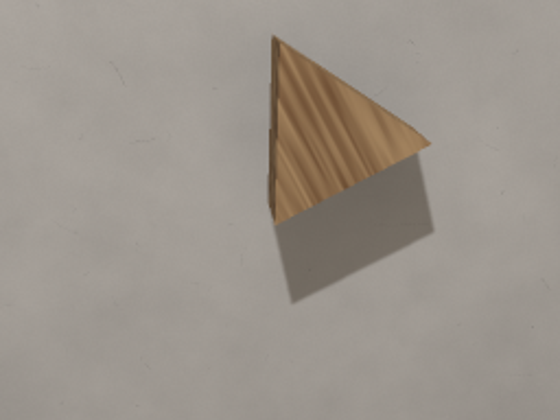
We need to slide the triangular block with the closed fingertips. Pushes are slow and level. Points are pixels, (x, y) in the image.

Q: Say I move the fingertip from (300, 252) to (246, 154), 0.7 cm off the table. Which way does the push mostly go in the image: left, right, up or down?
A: up

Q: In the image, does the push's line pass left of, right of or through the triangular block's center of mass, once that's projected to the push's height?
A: Left of it

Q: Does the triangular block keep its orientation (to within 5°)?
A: No.
